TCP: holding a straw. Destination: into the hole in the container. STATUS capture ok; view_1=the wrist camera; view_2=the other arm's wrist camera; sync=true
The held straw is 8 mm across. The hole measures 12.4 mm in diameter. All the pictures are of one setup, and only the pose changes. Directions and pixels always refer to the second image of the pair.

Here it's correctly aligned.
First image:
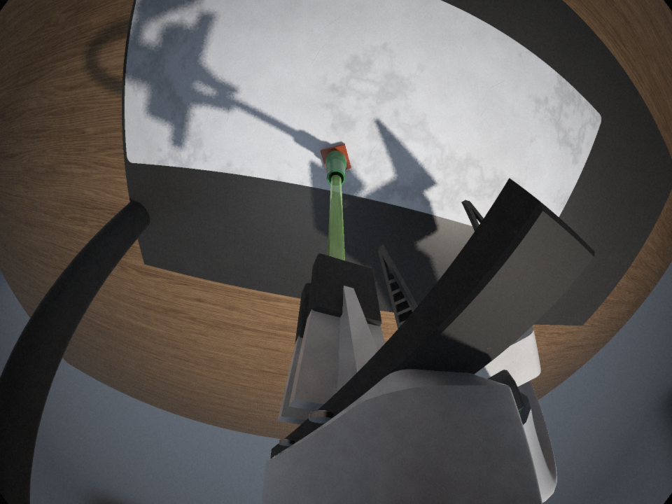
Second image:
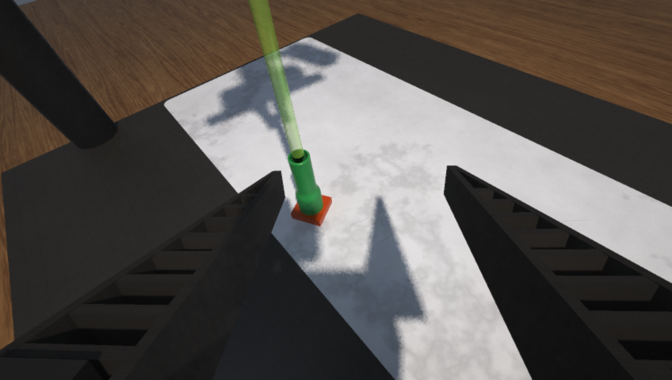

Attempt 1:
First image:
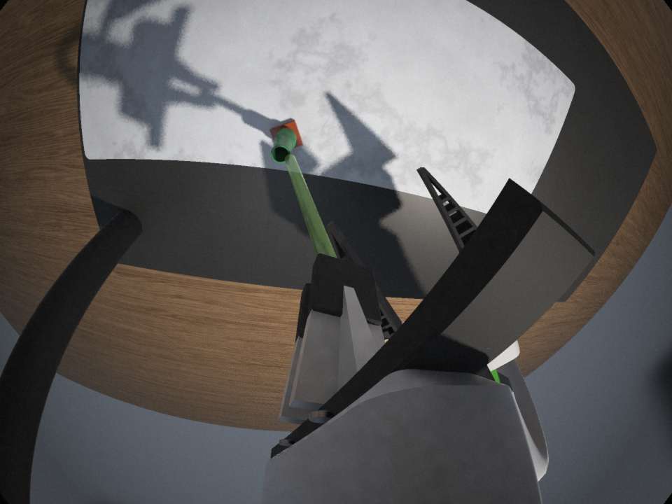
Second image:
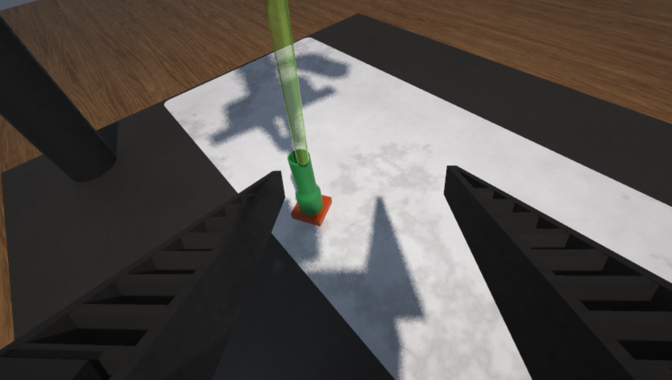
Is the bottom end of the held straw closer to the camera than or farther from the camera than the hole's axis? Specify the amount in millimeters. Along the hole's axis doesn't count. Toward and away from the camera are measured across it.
closer, 7.7 mm
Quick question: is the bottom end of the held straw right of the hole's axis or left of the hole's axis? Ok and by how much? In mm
right, 2.2 mm
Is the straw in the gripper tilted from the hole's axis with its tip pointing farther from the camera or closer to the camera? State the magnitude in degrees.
farther, 14°
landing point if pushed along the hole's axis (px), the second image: [303, 163]

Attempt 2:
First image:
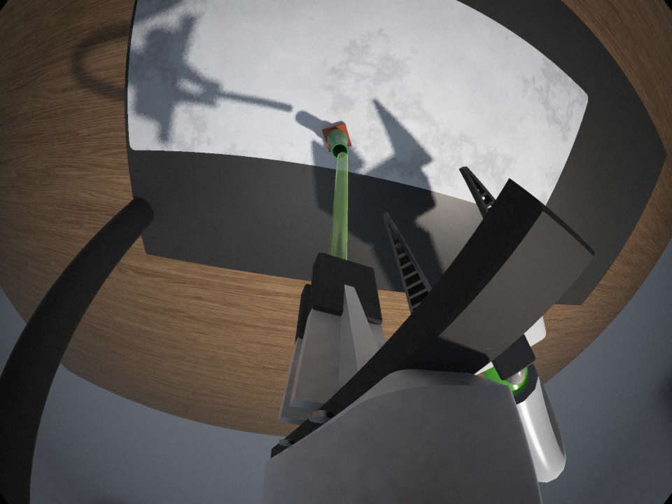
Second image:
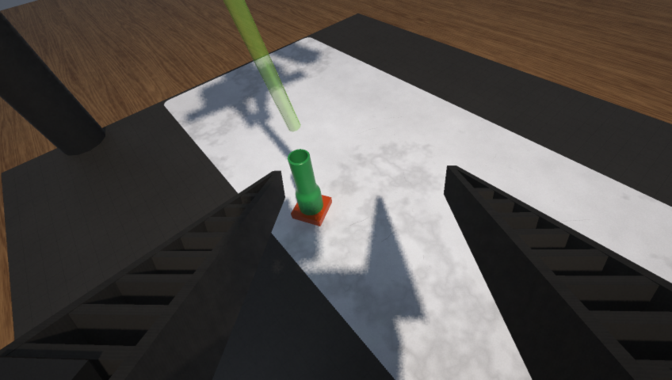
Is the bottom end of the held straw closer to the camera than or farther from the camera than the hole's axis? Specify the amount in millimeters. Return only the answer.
farther, 0.3 mm
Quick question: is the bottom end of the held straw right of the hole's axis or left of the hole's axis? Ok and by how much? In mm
right, 2.1 mm
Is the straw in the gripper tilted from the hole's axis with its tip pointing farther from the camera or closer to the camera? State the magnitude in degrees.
farther, 2°
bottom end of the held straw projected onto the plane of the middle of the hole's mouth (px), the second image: [301, 155]

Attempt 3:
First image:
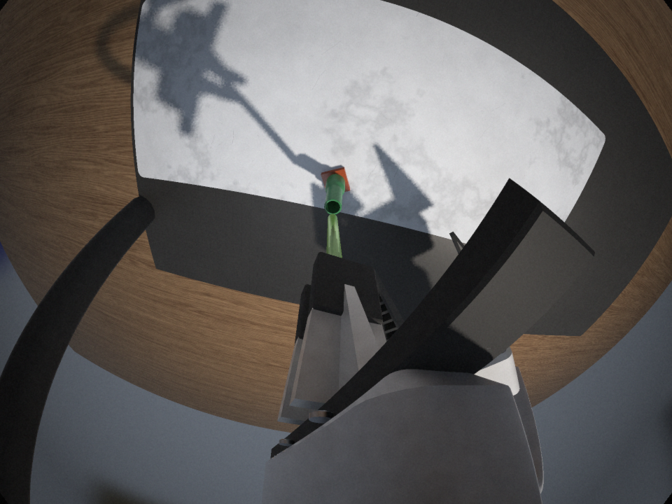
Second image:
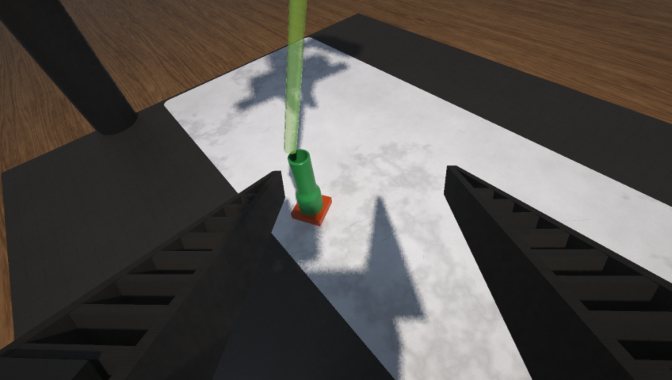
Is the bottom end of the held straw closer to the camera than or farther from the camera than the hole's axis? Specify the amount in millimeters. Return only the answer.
closer, 3.6 mm
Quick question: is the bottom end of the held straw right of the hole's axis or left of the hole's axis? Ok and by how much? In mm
left, 4.2 mm
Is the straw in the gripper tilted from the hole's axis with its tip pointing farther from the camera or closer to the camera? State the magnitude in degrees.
closer, 8°
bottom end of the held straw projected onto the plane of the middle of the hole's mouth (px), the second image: [293, 161]
